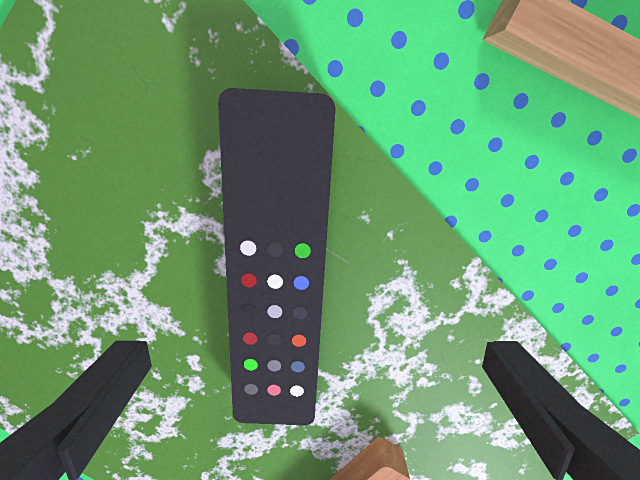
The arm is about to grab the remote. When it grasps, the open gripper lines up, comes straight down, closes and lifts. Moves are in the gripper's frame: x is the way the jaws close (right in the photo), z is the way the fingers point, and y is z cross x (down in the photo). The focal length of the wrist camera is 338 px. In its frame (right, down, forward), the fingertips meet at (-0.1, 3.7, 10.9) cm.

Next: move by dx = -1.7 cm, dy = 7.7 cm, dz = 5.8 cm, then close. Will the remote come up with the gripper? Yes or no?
Yes

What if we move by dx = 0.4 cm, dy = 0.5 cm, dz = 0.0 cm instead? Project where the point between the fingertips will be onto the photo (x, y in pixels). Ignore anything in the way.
(329, 366)

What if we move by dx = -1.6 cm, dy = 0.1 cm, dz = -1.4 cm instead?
(260, 387)

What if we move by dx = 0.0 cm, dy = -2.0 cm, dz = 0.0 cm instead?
(317, 300)

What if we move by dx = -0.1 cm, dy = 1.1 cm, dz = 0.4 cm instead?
(314, 370)
